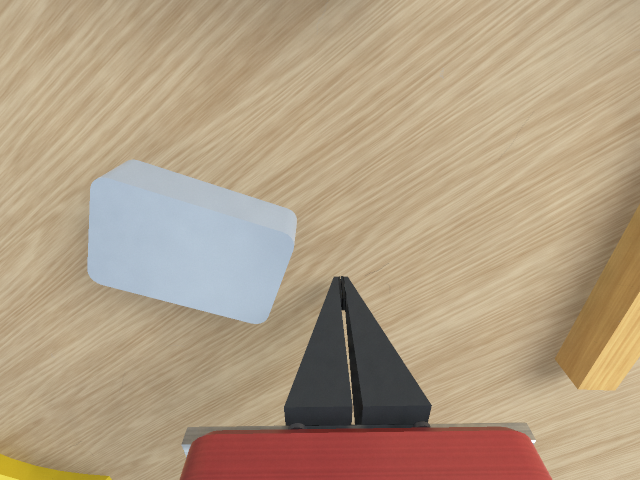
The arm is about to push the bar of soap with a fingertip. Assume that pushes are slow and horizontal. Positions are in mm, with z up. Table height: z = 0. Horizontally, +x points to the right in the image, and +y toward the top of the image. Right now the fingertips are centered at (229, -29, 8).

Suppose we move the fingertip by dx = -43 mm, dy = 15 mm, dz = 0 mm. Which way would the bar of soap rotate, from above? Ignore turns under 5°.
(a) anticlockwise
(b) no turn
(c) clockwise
b

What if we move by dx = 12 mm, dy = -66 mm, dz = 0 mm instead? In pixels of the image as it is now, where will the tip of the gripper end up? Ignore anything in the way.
(356, 370)

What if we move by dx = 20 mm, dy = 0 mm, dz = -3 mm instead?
(377, 278)
